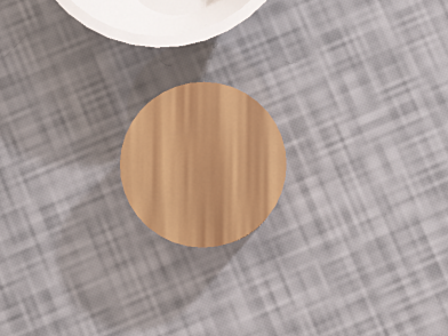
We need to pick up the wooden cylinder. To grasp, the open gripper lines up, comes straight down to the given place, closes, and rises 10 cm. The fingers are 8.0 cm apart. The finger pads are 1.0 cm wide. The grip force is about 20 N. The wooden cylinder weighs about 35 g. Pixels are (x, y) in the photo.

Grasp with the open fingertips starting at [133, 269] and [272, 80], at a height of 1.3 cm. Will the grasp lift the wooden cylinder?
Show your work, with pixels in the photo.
Way in: clear.
The fingers overlap it by 1.4 cm from their tips.
Width at the pads: 5.1 cm
Once gripped, the pads press on it head-on.
Weight: about 35 g
Center of mass: [207, 169], 0.0 cm horizontally from the middle of where it's gripped
The pads can hold that.
Answer: Yes.
